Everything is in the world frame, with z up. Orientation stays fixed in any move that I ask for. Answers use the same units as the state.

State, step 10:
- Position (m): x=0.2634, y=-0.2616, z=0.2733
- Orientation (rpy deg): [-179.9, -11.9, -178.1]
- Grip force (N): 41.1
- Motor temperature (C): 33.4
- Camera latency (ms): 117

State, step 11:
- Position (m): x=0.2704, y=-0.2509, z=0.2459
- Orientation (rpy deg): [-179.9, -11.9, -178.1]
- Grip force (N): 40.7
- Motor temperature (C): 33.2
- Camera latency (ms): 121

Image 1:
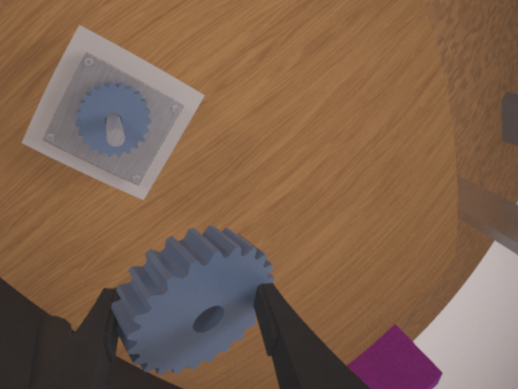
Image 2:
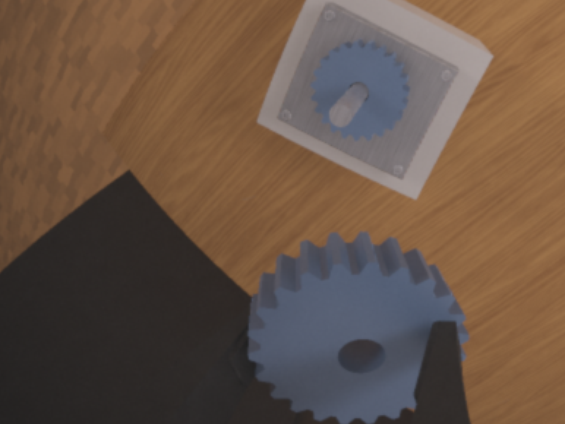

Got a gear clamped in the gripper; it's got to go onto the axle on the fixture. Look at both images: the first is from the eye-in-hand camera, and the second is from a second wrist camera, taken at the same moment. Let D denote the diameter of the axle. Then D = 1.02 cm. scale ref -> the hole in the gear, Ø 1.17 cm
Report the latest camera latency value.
121 ms
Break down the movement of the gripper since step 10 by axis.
x=0.0070, y=0.0107, z=-0.0274
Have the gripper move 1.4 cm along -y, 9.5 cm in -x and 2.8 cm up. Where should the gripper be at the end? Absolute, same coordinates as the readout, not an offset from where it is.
x=0.1754, y=-0.2649, z=0.2739
